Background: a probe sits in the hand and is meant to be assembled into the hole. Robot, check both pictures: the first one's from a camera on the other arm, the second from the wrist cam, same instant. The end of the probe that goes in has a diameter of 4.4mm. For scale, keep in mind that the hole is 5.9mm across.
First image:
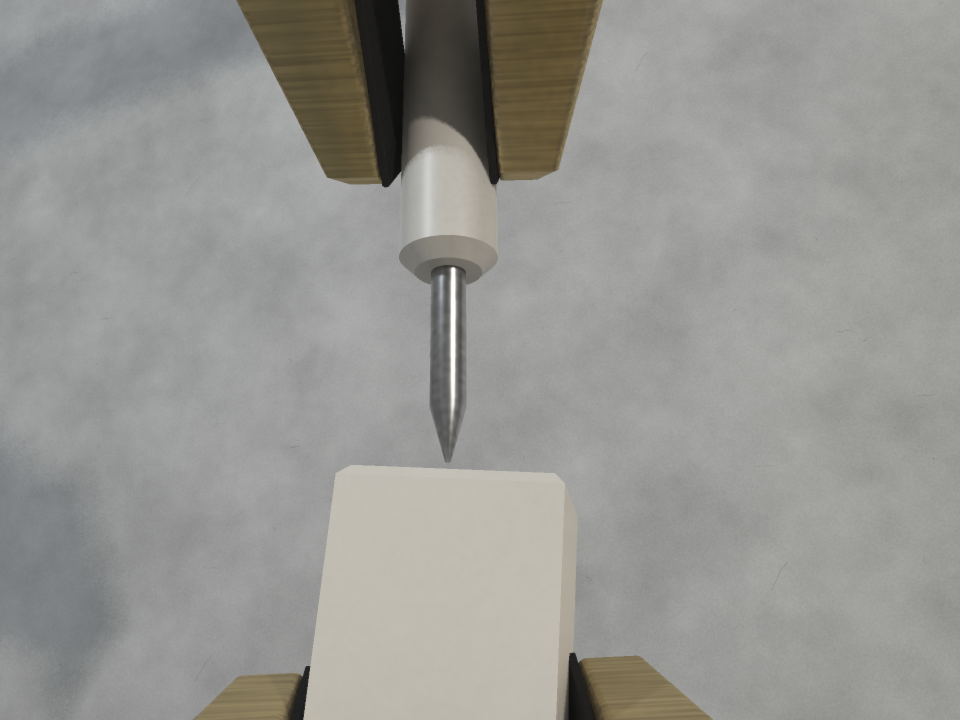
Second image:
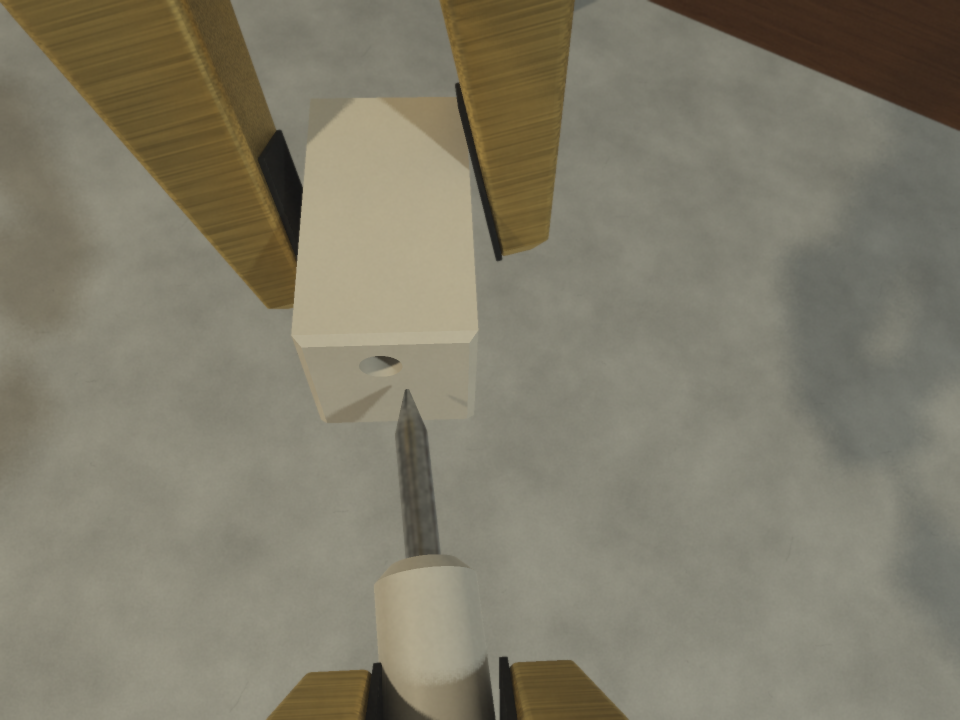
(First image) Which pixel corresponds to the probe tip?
[447, 462]
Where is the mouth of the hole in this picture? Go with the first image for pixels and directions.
[470, 478]
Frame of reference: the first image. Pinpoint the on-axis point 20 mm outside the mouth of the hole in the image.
[483, 312]
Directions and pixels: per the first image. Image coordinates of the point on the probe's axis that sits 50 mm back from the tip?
[449, 103]
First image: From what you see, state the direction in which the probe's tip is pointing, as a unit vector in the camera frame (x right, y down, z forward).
[0.01, 0.94, -0.33]
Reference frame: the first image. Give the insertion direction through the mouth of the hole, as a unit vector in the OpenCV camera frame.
[-0.07, 0.95, -0.31]
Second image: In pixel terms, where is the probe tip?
[407, 390]
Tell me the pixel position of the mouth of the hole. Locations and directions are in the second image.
[380, 366]
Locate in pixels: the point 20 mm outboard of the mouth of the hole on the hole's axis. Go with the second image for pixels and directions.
[378, 507]
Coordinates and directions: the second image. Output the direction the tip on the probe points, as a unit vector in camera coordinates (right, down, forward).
[-0.13, -0.87, 0.48]
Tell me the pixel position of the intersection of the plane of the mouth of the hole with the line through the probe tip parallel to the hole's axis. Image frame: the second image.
[406, 375]
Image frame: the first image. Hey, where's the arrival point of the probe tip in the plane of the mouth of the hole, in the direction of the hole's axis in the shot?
[446, 481]
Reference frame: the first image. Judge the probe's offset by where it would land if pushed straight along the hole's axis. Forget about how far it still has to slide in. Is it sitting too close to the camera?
No
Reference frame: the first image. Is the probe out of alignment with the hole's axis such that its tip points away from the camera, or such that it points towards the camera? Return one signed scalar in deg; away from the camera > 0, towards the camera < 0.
-1.1
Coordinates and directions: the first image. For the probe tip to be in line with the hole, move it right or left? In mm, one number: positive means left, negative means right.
-2.8
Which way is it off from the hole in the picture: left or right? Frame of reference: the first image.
Left
